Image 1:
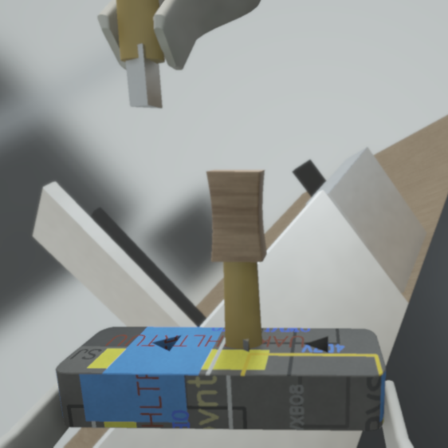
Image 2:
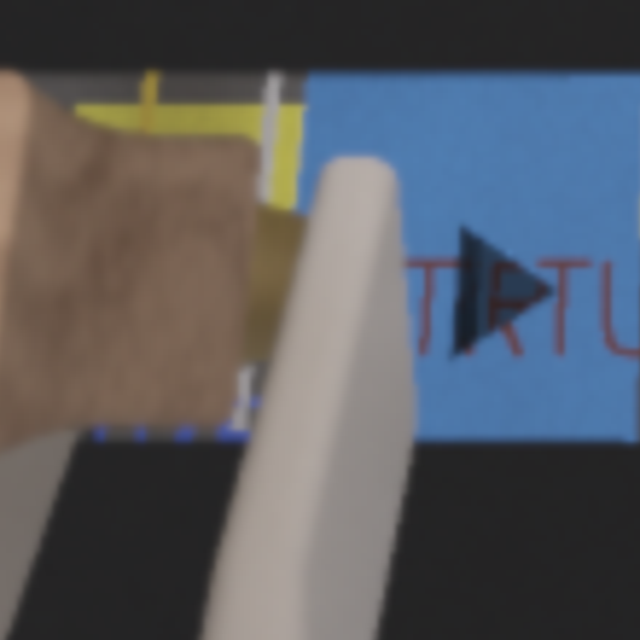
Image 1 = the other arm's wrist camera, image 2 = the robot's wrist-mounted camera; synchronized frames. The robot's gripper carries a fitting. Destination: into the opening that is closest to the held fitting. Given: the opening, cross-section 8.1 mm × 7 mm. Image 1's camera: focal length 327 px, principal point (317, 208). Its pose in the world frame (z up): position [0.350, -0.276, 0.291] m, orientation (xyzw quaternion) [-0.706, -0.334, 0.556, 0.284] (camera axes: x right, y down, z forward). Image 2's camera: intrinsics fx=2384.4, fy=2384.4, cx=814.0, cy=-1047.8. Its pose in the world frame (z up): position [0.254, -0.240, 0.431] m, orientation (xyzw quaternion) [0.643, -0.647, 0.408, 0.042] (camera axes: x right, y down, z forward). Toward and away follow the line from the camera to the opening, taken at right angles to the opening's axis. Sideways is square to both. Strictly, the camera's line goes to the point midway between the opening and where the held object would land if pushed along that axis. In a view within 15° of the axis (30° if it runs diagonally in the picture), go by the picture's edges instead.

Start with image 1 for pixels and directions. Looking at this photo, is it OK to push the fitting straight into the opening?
Yes. It's lined up and straight, so guide it straight in.
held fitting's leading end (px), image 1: (147, 106)
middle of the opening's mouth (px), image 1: (167, 342)
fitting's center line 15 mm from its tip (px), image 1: (141, 44)
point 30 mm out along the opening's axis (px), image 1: (159, 244)
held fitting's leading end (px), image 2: (282, 284)
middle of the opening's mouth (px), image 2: (489, 290)
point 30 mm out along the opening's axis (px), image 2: (417, 288)
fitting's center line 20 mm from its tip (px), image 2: (168, 281)
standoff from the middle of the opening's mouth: 66.6 mm
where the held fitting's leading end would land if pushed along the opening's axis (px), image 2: (489, 289)
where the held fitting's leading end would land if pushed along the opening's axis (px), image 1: (167, 342)
